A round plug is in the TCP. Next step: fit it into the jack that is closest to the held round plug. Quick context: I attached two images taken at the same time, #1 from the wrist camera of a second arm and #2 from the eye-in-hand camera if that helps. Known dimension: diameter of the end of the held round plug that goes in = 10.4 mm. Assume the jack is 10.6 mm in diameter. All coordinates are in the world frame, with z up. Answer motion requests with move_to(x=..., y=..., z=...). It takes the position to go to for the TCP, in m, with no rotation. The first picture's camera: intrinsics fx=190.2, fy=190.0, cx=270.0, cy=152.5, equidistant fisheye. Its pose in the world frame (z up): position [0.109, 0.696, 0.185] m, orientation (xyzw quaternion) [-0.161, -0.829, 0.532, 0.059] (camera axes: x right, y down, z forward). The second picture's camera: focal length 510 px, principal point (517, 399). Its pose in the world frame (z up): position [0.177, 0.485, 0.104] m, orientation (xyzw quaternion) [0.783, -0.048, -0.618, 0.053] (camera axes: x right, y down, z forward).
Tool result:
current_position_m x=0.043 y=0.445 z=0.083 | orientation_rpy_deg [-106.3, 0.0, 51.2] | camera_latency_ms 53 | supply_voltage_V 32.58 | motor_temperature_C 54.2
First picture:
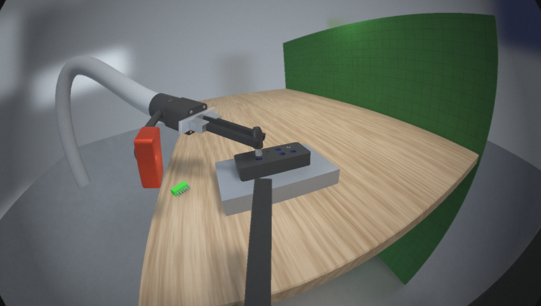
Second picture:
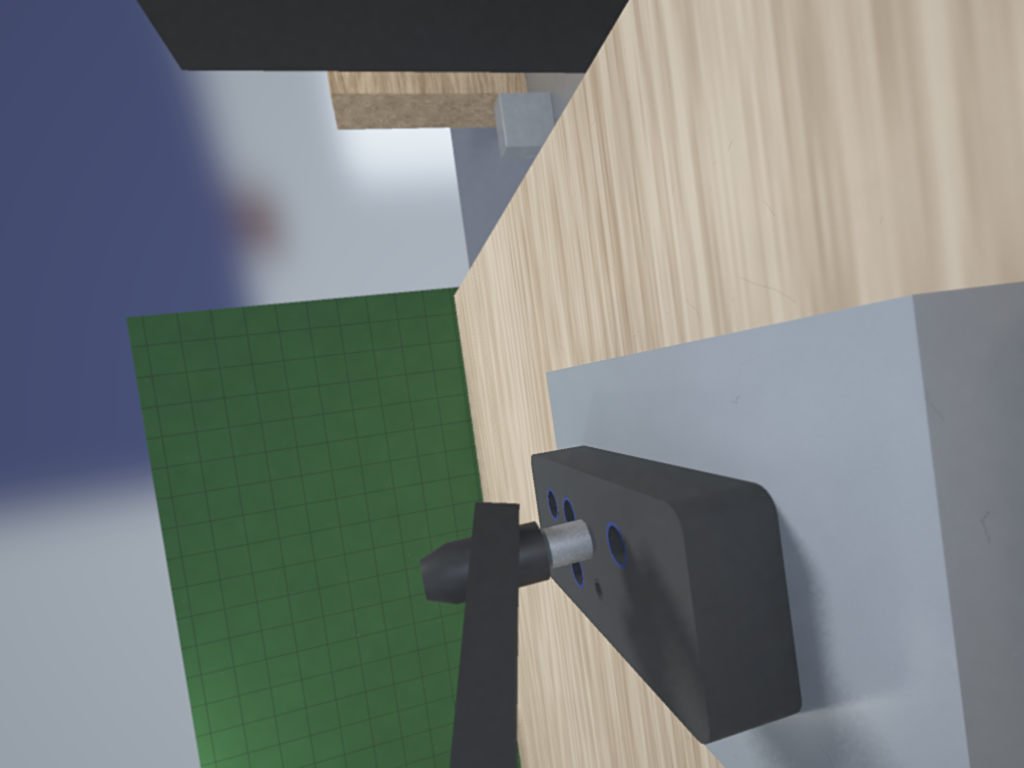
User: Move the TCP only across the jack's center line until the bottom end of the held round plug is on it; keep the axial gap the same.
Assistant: move_to(x=0.042, y=0.441, z=0.083)
